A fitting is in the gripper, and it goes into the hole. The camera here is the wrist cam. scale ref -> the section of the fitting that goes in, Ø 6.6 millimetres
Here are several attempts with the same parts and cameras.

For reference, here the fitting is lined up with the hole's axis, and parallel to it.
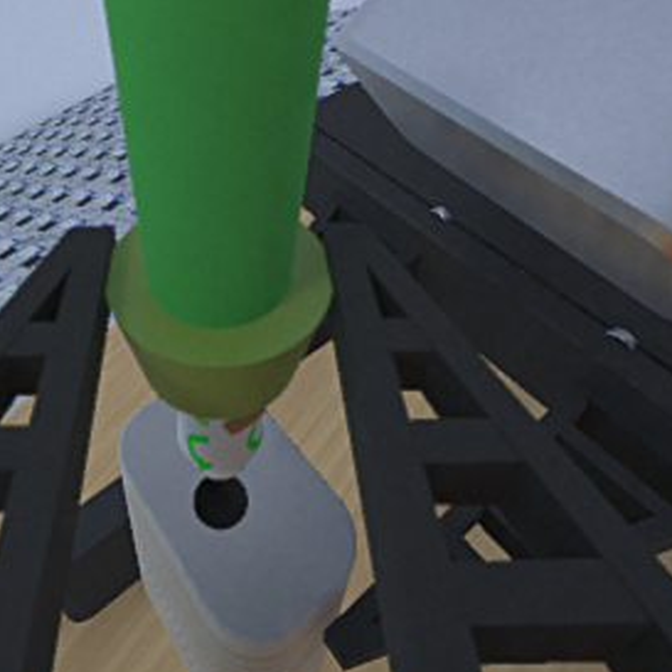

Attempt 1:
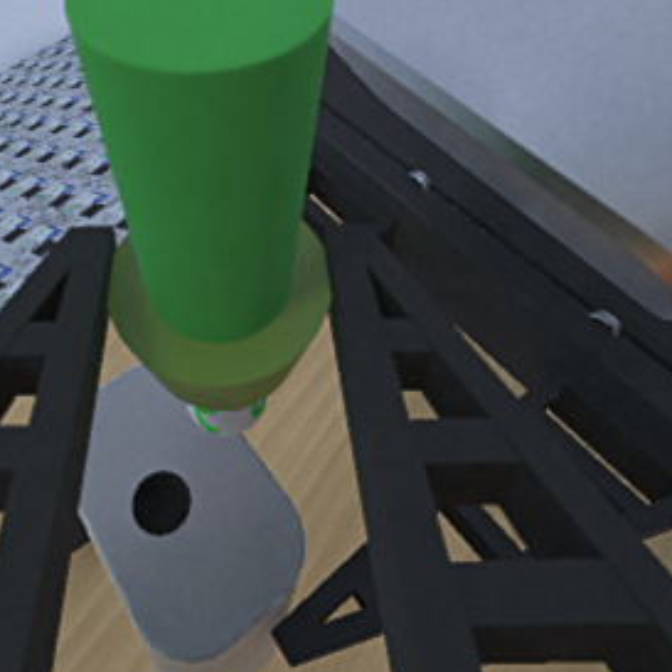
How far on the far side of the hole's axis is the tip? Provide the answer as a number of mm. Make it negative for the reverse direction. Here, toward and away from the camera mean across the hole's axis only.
7.5
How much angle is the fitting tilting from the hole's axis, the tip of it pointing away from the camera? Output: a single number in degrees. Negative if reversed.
3.8
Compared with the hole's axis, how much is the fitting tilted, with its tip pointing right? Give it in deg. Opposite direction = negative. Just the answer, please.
2.2

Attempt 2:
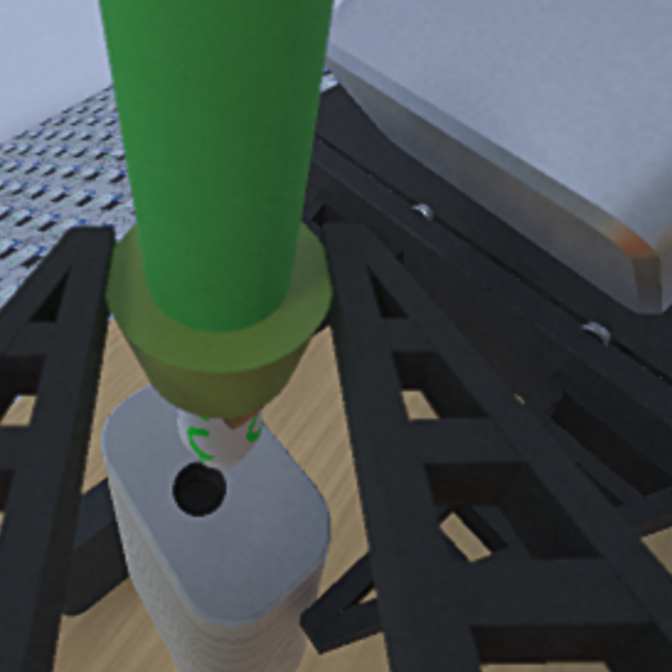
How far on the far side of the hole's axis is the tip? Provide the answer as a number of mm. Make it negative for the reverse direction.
-0.7
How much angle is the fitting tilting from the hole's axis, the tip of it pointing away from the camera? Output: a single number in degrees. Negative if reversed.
2.6
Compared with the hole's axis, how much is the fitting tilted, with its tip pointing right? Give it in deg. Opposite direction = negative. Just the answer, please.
0.1

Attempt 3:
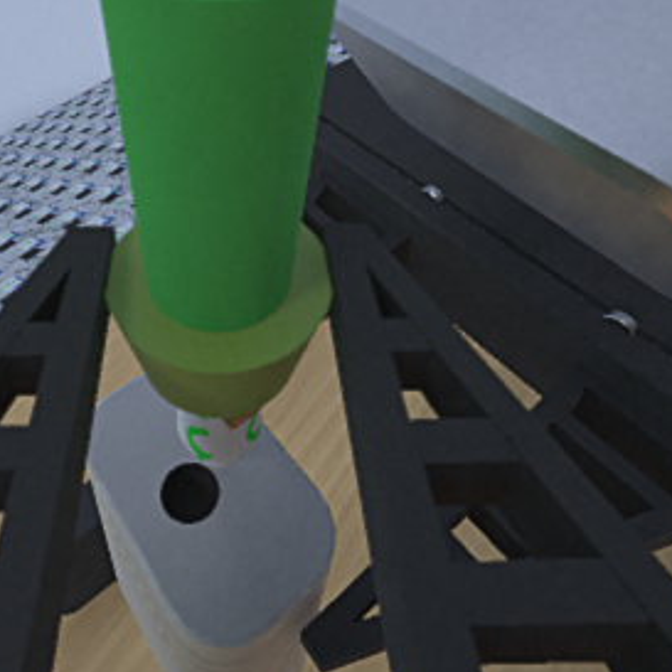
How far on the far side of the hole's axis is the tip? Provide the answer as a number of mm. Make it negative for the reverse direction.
3.1
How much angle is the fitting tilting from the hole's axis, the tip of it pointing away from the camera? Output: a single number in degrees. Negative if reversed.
2.2
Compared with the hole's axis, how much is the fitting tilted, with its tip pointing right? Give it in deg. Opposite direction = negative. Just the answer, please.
0.0

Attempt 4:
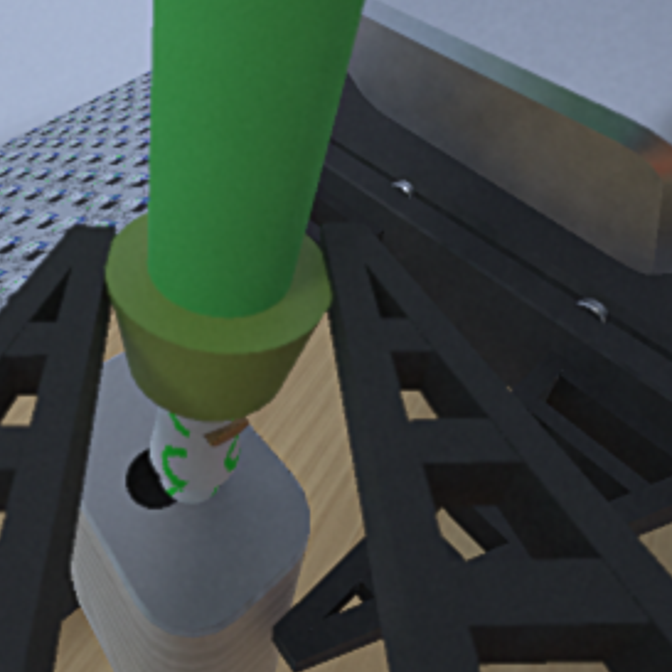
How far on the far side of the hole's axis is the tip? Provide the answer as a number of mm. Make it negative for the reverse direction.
-0.5
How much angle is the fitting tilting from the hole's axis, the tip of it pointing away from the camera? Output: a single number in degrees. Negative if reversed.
-3.4
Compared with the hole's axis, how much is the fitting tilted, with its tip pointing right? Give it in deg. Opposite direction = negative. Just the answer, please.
-4.0
